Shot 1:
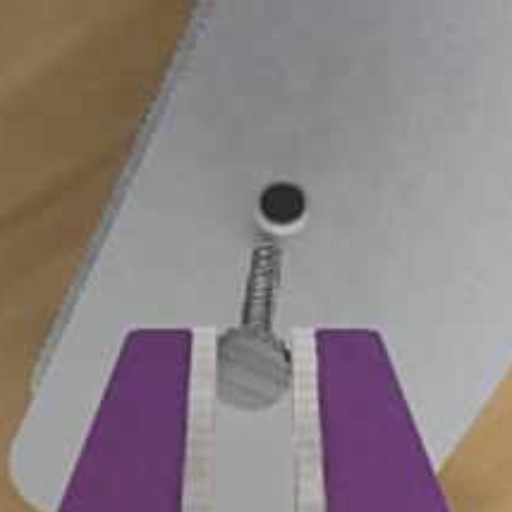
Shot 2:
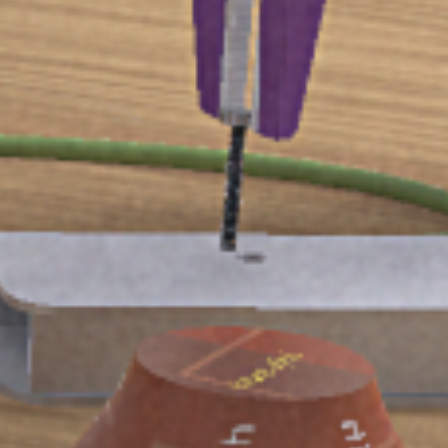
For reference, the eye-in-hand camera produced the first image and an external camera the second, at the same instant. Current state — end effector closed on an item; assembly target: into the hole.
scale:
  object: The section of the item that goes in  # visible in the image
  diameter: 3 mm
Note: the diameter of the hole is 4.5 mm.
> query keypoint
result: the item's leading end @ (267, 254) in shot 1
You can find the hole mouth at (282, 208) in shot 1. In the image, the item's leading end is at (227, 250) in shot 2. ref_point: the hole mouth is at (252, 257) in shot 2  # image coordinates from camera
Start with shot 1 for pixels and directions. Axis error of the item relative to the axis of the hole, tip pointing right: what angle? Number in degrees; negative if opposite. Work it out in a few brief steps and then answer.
Tip at (267, 254)
20 mm back along its center line: (251, 354)
If it were straight, that would be at (264, 367)
The difference has a component of 13.6 px left
At about 11.78 px/mm, that's 13.6 / 11.78 = 1.2 mm
Its tail end leans asin(1.2 / 20) = 3° that way, so its tip points right
So: 3
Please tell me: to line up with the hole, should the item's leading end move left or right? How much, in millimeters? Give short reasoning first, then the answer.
Tip at (267, 254), hole at (282, 208)
Gap along the axis ≈ 1.4 mm
Pushed straight in, it lands at (268, 248)
Its miss has a component of 13.4 px left
Scale that way ≈ 10.27 px/mm
Offset = 13.4 / 10.27 = 1.3 mm
So: Right, 1.3 mm
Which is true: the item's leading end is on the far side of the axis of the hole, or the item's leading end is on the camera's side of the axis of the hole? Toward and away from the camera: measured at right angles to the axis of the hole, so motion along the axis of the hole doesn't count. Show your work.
Shot 1: tip at (267, 254), hole at (282, 208)
Shot 2: tip at (227, 250), hole at (252, 257)
Let g be the gap along the axis, d the offset away from shot 1's camera, and s the offset to the right in shot 1
s ≈ -1.3 mm
In shot 1 it looks 4.6 mm out along the axis: 0.45 g + 0.89 d + 0.01 s = 4.6
In shot 2 it looks 0.8 mm out along the axis: 0.96 g - 0.17 d - 0.2 s = 0.8
Solving: g = 1.4 mm, d = 4.5 mm
So: Far side
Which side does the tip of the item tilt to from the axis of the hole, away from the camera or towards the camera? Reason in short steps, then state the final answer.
Tip at (267, 254)
20 mm back along its center line: (251, 354)
If it were straight, that would be at (264, 367)
The difference has a component of 12.3 px towards the camera
At about 9.82 px/mm, that's 12.3 / 9.82 = 1.3 mm
Its tail end leans asin(1.3 / 20) = 4° that way, so its tip points away from the camera
So: Away
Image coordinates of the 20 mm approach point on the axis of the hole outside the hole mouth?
(280, 315)
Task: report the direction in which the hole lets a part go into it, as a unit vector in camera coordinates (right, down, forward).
[0.02, -0.56, 0.83]
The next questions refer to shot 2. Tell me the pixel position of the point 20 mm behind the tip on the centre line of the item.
(238, 131)
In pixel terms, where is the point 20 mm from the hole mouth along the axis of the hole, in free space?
(261, 141)
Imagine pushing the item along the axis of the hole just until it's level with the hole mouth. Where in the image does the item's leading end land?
(227, 258)
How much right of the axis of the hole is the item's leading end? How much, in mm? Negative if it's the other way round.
-4.2
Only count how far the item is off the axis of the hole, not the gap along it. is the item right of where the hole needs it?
no
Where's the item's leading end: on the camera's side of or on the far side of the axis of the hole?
Camera's side
